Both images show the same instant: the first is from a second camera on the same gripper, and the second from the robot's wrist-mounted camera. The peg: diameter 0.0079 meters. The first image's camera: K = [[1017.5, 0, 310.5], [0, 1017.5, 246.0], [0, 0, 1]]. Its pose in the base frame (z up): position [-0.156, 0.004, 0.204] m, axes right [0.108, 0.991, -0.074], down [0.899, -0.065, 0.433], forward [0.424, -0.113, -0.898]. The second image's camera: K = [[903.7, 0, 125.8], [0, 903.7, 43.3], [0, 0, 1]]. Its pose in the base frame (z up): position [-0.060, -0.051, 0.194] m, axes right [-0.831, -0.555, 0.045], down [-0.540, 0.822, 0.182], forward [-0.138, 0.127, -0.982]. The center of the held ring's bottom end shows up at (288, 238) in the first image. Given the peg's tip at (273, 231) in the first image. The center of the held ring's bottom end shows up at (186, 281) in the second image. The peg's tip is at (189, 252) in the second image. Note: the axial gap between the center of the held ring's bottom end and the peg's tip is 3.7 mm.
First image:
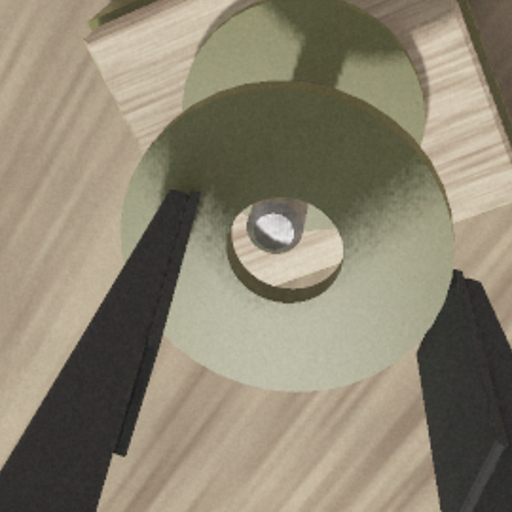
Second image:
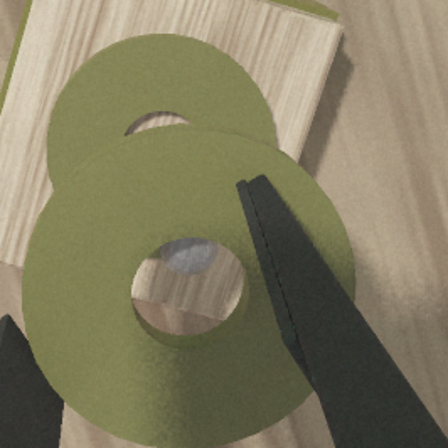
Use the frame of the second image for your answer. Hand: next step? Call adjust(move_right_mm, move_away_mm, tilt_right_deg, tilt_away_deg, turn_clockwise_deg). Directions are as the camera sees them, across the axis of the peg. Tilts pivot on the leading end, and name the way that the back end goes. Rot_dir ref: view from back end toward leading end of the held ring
adjust(1.4, -2.1, -1, 2, 0)
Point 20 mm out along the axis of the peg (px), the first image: (255, 302)
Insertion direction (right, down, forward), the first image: [0.07, -0.43, 0.90]
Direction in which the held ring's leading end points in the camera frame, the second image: [-0.06, -0.14, 0.99]
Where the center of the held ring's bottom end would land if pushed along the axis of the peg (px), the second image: (183, 269)
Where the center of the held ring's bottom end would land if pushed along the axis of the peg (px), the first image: (291, 226)
